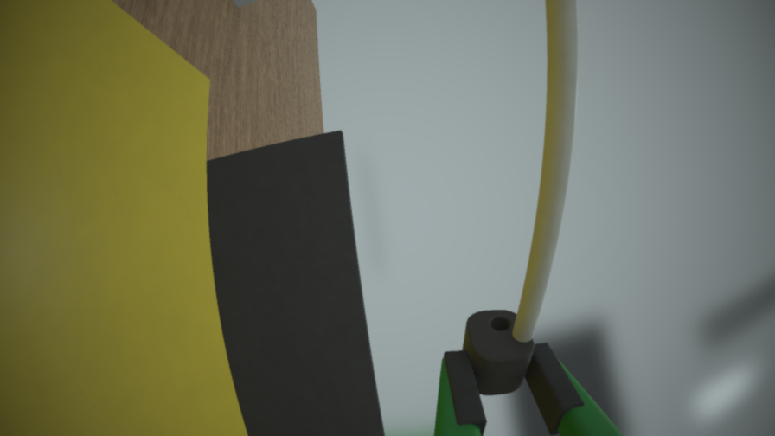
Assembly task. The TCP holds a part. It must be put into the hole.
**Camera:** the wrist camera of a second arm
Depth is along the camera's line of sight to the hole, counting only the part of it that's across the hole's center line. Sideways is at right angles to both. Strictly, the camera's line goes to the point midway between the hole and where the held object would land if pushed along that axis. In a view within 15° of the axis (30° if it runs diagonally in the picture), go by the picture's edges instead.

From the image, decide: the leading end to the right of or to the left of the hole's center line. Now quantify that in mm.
8.6 mm right
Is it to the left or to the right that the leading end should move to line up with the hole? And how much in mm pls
8.6 mm left
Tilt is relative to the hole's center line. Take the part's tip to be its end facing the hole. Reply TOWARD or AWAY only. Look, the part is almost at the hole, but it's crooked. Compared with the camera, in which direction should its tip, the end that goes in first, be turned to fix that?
TOWARD
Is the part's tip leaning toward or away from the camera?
It's leaning away from the camera.
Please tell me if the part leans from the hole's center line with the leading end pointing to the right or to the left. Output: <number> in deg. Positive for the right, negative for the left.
0
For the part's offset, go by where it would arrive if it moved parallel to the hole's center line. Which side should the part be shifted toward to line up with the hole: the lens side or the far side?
the far side
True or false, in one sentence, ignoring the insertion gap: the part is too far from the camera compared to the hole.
False, it is not too far from the camera.
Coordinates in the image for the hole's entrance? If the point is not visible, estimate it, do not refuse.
(500, 323)
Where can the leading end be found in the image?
(522, 334)
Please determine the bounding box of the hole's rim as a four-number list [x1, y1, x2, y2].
[490, 316, 510, 330]
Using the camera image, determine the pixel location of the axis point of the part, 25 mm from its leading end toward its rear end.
(537, 276)
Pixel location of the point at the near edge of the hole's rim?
(498, 329)
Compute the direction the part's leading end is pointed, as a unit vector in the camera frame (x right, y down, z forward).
[0.08, 0.88, 0.46]
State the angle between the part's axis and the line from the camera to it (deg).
44
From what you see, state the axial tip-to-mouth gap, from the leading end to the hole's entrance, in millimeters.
1.3
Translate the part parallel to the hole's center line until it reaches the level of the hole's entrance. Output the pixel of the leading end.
(522, 336)
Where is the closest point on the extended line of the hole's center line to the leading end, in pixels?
(501, 320)
